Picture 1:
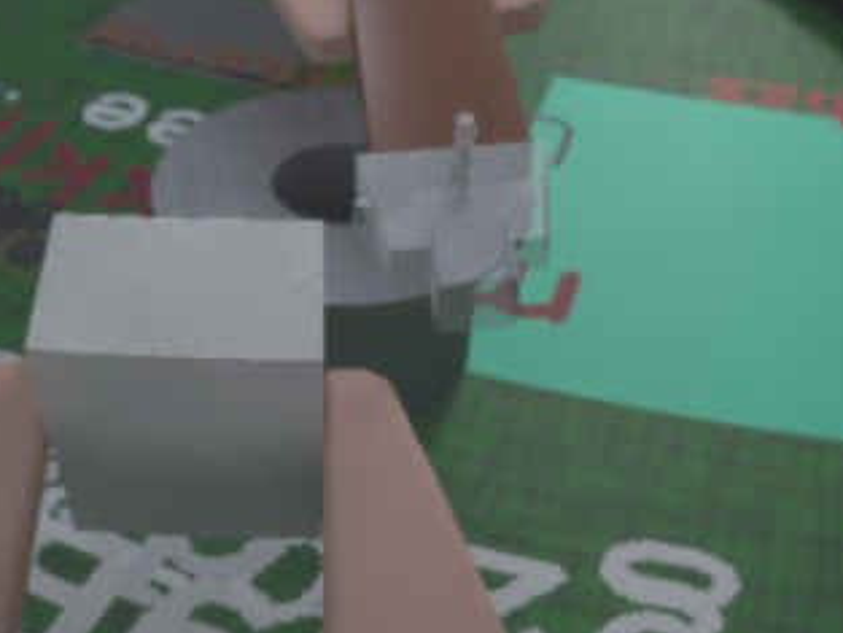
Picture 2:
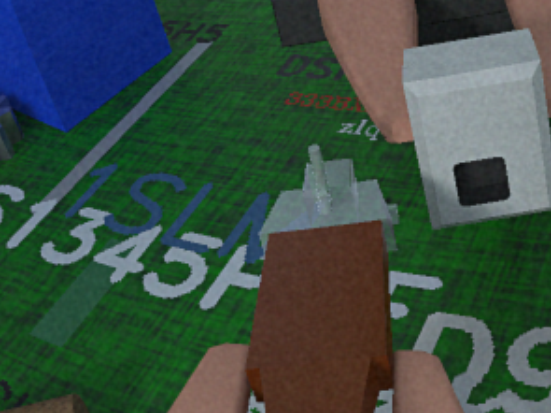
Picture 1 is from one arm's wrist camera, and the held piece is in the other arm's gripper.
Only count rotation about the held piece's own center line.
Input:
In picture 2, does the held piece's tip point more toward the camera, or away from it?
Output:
Away

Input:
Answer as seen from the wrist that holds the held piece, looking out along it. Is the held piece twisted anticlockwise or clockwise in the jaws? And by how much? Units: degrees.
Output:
Anticlockwise, 9°

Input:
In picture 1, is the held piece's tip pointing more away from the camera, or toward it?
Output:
Toward
